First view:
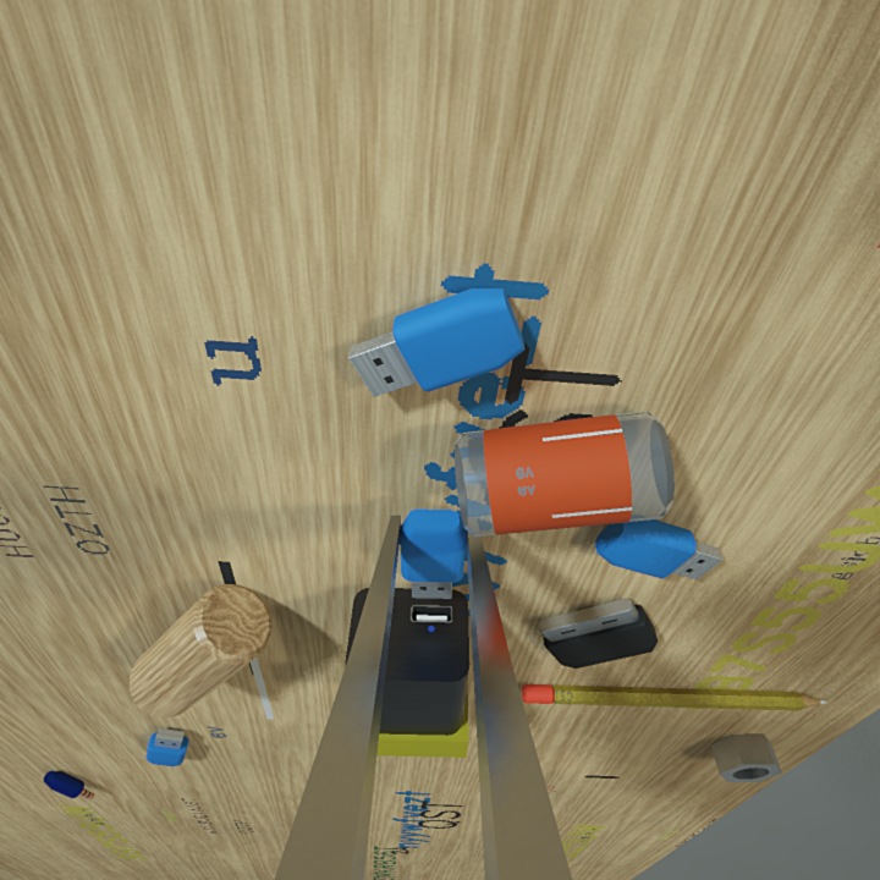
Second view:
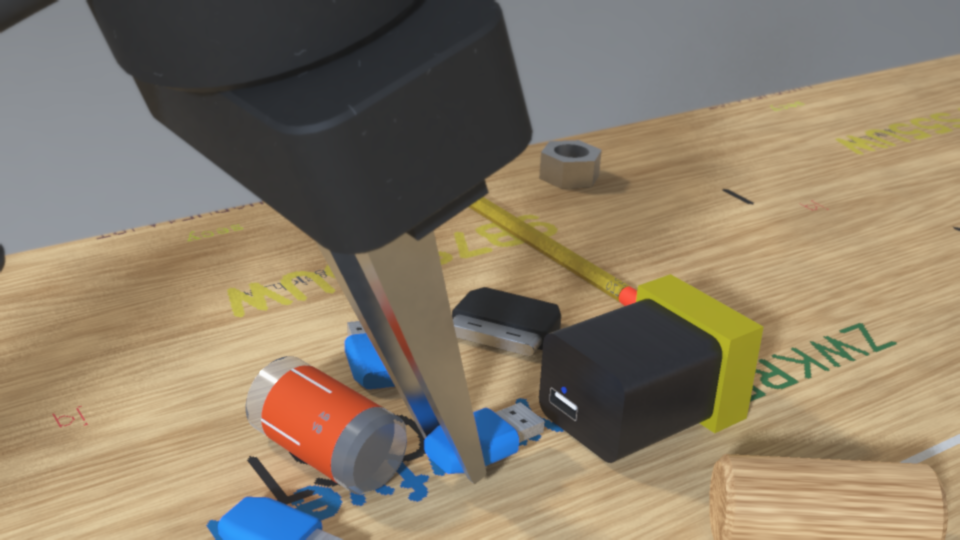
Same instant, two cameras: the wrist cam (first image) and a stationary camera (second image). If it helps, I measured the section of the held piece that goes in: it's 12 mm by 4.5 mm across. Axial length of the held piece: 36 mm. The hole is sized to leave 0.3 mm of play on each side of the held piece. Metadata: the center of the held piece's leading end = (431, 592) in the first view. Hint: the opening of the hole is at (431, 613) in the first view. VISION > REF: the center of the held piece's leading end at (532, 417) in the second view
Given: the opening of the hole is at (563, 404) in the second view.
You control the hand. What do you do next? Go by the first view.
It's lined up and straight, so guide it straight in.
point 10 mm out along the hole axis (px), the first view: (432, 597)
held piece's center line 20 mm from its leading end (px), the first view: (432, 554)
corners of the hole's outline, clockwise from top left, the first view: (412, 606), (451, 607), (451, 621), (411, 620)
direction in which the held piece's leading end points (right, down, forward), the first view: [-0.02, 0.72, 0.69]
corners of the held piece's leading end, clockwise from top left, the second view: (520, 401), (544, 420), (543, 432), (519, 413)
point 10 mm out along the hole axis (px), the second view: (538, 414)
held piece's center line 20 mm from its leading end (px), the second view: (480, 438)
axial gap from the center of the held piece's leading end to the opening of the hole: 12.8 mm
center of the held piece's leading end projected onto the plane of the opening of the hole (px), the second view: (563, 404)
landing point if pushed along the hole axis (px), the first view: (431, 613)
